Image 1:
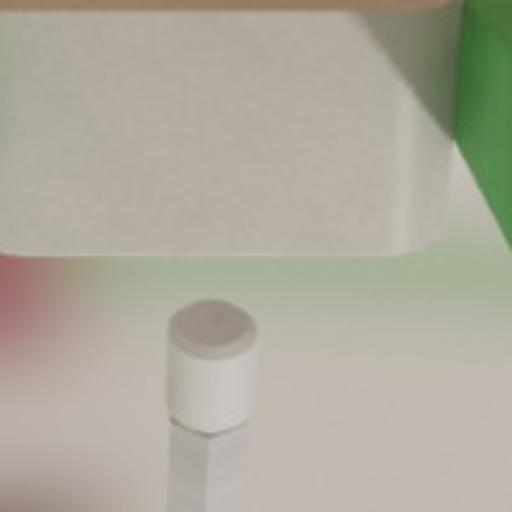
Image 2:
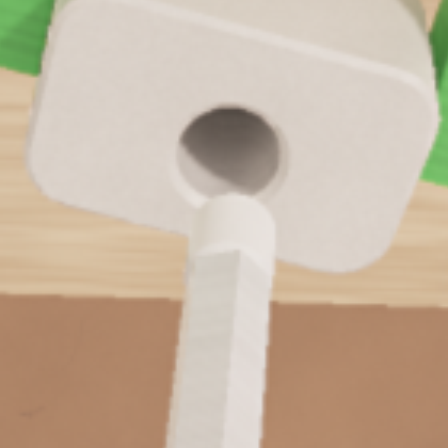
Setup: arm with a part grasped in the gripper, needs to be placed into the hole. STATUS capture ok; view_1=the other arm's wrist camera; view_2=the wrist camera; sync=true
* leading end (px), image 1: [212, 322]
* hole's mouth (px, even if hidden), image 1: [210, 168]
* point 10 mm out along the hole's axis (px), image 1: [210, 251]
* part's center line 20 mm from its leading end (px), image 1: [205, 468]
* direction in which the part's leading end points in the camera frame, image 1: [0.04, -0.92, -0.38]
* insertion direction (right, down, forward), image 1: [0.00, -0.94, -0.35]
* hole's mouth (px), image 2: [228, 160]
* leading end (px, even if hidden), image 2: [233, 226]
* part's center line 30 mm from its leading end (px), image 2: [217, 392]
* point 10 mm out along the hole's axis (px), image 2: [227, 204]
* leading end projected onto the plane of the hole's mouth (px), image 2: [234, 146]
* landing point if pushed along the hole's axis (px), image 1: [213, 178]
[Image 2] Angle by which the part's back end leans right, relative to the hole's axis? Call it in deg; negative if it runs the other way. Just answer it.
-2
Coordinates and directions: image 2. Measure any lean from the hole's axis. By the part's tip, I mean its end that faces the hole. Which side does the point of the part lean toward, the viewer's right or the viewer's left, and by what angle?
The viewer's right, 2°
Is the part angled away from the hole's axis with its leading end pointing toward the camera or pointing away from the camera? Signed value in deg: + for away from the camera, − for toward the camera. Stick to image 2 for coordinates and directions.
-1
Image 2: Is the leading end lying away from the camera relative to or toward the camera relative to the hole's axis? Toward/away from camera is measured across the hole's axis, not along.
toward
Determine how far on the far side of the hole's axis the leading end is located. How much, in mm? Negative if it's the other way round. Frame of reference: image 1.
-1.9
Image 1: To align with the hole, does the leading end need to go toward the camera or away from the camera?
away
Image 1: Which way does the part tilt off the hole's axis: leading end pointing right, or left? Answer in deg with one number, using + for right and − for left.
2
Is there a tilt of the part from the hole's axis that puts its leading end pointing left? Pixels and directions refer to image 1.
no
